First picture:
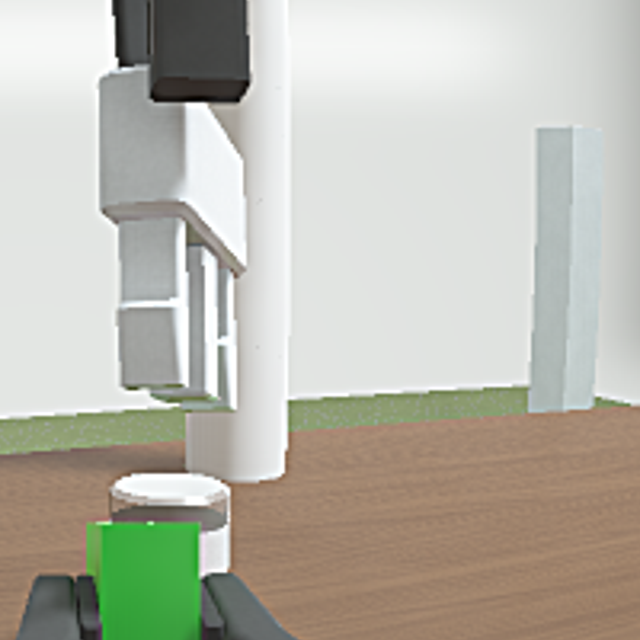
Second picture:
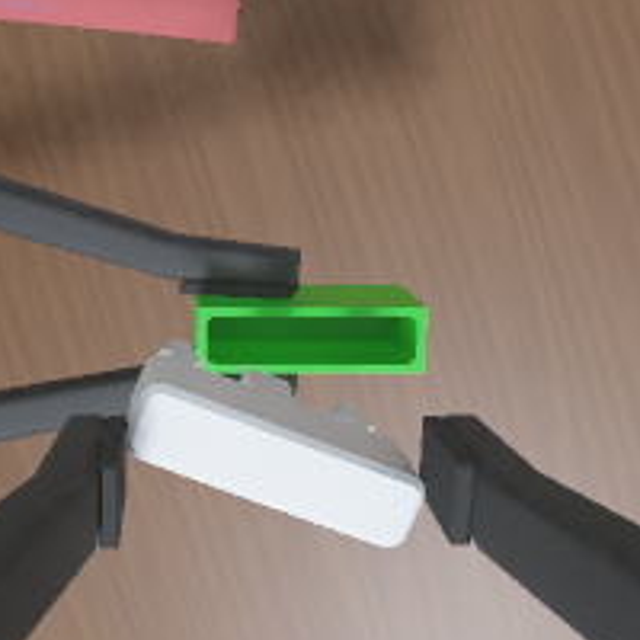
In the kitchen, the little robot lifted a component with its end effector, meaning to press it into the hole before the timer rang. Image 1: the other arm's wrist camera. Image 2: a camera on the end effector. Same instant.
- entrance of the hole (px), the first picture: (135, 523)
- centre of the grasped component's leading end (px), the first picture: (183, 399)
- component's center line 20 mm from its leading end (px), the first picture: (181, 239)
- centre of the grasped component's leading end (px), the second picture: (258, 393)
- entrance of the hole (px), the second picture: (313, 340)
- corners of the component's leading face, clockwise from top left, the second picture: (172, 337), (358, 407), (340, 448), (155, 379)
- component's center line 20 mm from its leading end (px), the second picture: (268, 432)
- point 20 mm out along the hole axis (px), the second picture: (328, 369)
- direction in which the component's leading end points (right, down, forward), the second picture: [0.04, -0.19, 0.98]
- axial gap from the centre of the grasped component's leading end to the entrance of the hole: 15.1 mm
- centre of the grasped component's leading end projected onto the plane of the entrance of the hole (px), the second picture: (252, 370)
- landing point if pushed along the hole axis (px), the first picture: (184, 523)
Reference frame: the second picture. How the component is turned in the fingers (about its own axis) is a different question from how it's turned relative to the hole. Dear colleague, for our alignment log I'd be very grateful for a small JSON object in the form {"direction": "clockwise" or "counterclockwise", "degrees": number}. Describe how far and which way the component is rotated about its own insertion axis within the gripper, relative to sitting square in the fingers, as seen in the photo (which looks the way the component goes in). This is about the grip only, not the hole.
{"direction": "clockwise", "degrees": 21}
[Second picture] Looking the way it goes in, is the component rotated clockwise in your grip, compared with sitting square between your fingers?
Yes
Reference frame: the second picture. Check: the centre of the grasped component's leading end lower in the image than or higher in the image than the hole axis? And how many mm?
lower, 5.1 mm
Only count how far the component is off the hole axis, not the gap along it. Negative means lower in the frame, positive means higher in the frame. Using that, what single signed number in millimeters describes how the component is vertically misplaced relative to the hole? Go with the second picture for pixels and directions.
-5.1 mm
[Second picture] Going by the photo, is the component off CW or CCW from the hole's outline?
It's off 21° CW.
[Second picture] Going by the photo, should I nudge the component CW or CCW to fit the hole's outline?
Nudge it 21° CCW.
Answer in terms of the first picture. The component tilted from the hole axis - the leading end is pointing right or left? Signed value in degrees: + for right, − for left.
0
